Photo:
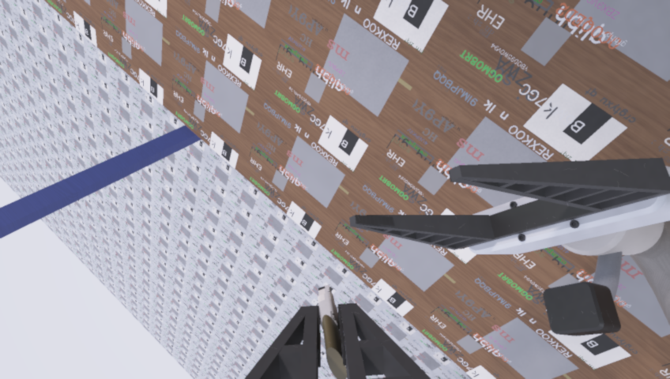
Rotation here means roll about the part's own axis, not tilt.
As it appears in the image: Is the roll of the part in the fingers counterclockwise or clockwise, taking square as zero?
Counterclockwise

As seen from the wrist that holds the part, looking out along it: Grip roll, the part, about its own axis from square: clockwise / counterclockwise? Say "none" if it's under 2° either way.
Counterclockwise

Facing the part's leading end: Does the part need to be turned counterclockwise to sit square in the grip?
Yes

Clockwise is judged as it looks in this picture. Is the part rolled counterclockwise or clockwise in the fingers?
Counterclockwise
